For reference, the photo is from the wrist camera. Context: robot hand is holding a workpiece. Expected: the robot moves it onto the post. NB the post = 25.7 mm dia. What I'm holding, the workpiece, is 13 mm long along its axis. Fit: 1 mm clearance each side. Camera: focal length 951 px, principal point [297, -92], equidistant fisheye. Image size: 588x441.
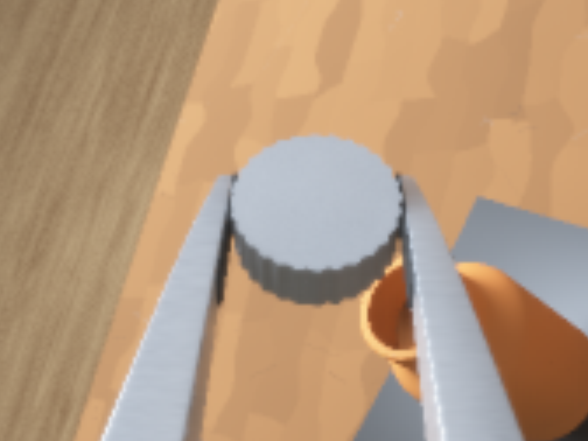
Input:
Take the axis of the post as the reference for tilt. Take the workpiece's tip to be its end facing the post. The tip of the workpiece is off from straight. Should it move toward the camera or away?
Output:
toward
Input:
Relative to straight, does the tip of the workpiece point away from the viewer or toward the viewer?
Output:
away
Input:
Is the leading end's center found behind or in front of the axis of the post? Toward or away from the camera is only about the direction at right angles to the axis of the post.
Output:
Behind
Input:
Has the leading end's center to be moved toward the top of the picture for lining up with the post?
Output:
No
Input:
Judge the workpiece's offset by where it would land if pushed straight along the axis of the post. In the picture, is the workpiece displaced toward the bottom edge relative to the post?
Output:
No
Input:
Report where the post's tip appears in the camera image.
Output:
[408, 305]
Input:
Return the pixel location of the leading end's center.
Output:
[315, 236]
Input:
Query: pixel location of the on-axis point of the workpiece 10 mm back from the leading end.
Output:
[316, 207]
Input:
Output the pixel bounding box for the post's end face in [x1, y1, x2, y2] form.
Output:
[361, 254, 458, 358]
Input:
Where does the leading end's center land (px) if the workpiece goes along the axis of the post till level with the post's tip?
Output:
[408, 294]
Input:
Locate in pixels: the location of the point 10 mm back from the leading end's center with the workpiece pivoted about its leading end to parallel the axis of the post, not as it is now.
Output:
[286, 217]
